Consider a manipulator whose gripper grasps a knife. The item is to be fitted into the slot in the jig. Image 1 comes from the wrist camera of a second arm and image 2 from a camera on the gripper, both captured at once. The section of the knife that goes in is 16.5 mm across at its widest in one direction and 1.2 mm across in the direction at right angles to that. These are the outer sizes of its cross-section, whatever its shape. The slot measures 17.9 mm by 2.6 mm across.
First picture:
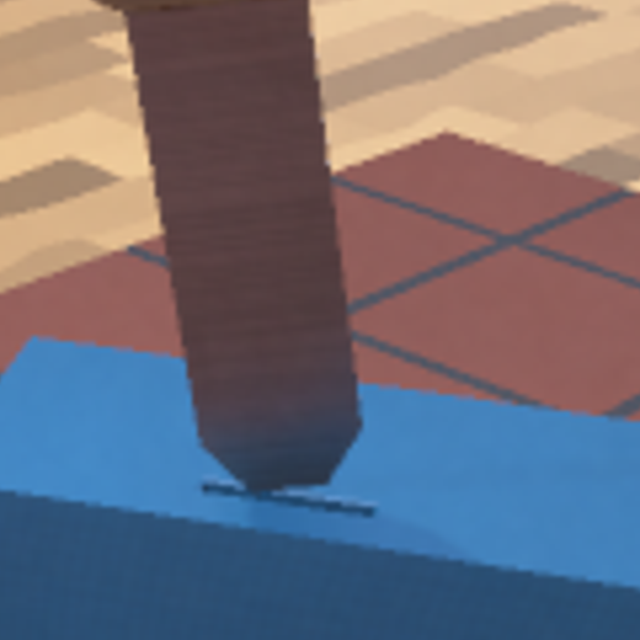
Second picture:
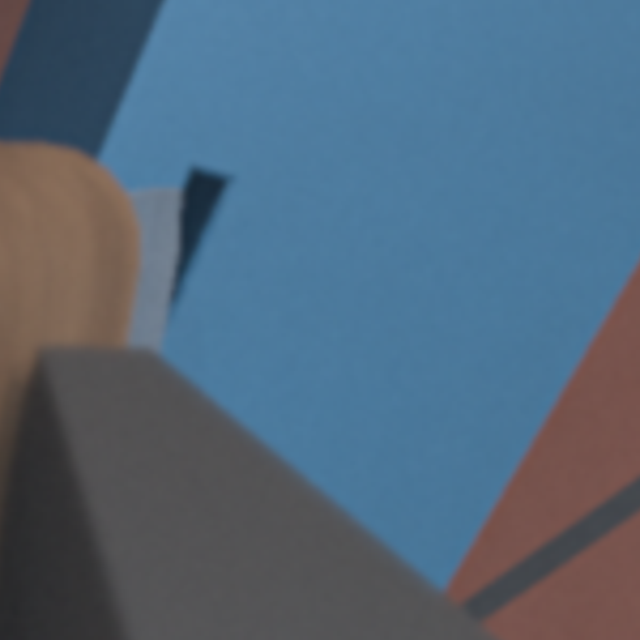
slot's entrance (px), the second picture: [154, 301]
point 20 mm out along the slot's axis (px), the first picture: [297, 315]
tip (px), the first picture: [288, 486]
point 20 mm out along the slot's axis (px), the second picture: [226, 384]
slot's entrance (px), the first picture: [287, 496]
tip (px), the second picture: [164, 306]
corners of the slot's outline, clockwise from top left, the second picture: [193, 171], [229, 181], [118, 422], [85, 413]
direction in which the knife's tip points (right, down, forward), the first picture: [0.13, 0.80, 0.58]
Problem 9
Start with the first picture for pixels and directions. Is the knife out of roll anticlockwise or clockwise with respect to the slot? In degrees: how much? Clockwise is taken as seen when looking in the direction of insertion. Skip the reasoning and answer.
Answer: 15 deg anticlockwise
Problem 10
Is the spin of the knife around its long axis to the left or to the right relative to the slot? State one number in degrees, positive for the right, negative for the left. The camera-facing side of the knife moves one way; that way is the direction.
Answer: 15
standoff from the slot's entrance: 0.9 mm
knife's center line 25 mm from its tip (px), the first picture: [262, 311]
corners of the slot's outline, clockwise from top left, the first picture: [205, 478], [375, 504], [371, 515], [199, 489]
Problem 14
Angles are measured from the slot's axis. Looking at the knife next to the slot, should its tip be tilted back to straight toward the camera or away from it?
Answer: Its tip should be tilted back toward the camera.
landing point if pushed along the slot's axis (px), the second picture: [161, 303]
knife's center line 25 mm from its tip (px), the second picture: [112, 336]
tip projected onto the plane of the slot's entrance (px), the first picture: [288, 494]
